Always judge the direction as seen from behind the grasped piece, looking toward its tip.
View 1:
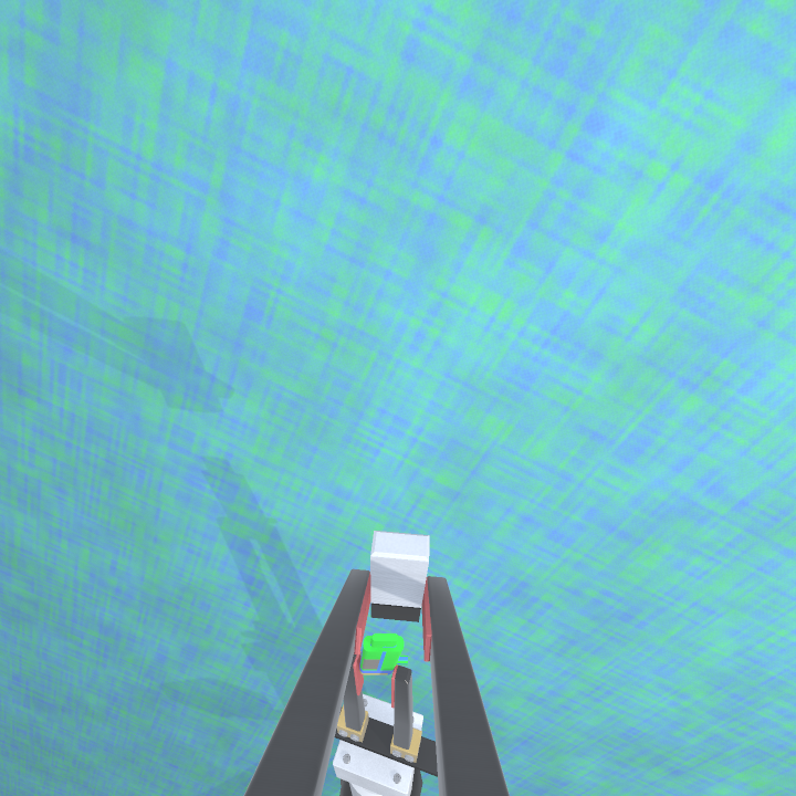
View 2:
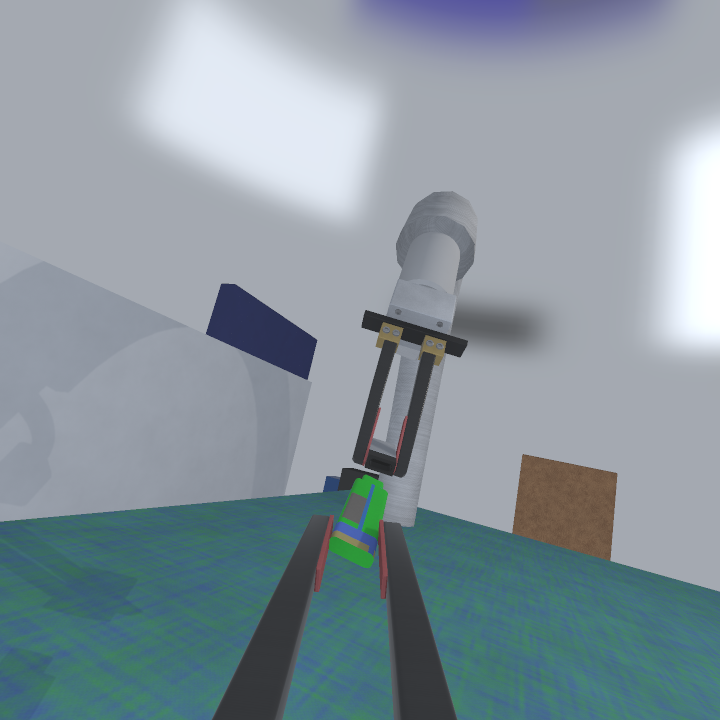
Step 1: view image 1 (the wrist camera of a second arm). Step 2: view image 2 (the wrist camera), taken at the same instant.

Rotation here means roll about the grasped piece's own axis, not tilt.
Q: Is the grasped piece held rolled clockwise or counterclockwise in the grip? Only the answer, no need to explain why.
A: clockwise
